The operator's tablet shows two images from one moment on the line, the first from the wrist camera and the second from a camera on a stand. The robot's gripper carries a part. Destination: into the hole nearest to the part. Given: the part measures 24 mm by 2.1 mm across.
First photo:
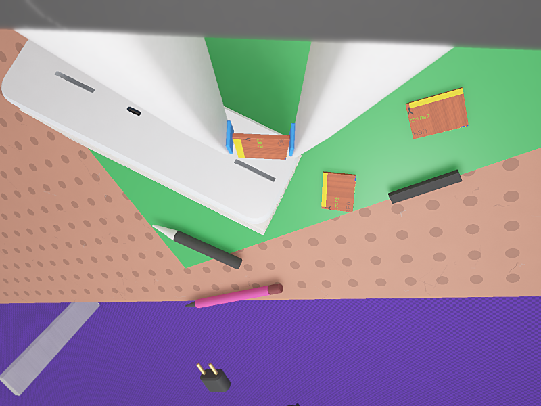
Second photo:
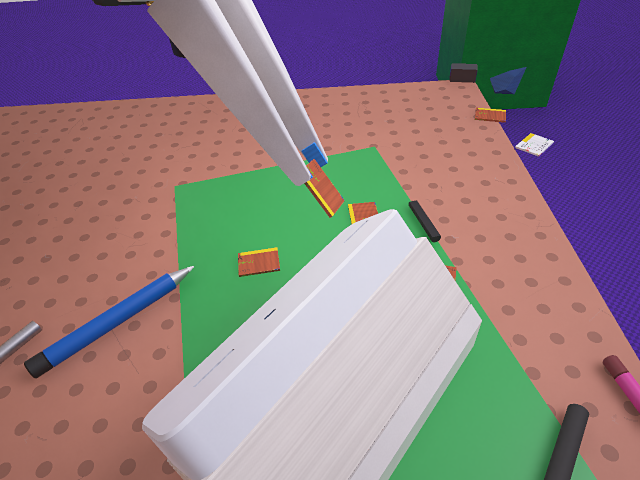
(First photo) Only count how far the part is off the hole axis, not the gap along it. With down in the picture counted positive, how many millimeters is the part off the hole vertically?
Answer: -3.5 mm
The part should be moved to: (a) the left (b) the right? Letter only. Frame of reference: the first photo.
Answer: a
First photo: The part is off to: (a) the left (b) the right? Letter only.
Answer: b
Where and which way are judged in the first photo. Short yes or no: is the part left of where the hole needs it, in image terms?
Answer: No
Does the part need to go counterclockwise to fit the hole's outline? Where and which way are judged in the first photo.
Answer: No
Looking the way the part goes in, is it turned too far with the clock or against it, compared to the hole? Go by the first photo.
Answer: Against it
